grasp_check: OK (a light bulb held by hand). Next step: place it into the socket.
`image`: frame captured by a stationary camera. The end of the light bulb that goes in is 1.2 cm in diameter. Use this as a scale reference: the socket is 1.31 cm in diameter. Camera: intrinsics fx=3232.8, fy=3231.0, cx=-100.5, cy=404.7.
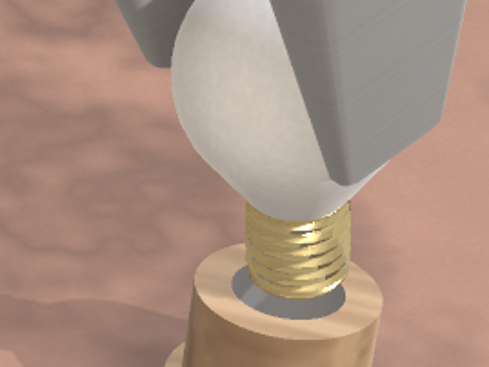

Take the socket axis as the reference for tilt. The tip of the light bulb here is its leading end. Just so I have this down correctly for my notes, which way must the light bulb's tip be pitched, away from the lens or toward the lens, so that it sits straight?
Toward
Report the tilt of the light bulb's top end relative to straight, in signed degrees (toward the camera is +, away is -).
+11°
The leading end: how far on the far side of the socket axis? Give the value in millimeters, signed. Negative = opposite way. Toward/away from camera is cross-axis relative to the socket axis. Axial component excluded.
0.8
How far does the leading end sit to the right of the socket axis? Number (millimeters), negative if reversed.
0.7
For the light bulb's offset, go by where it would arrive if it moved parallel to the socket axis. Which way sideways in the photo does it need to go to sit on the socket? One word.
left
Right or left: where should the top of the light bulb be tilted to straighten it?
right
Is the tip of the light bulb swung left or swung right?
It's swung right.
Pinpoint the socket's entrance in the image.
(288, 289)
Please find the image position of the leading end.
(297, 268)
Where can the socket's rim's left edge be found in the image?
(231, 280)
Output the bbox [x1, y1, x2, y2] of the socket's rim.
[231, 259, 345, 319]
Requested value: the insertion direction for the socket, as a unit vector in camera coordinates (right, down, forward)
[-0.07, 0.83, 0.55]
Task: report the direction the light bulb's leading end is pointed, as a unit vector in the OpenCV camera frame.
[0.08, 0.73, 0.68]
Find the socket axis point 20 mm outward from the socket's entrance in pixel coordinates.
(313, 135)
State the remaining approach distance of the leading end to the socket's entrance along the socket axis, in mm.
2.5 mm
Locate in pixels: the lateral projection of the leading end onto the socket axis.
(291, 270)
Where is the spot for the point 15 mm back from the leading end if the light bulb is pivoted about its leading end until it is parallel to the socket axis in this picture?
(316, 152)
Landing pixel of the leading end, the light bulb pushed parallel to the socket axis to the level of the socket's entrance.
(294, 286)
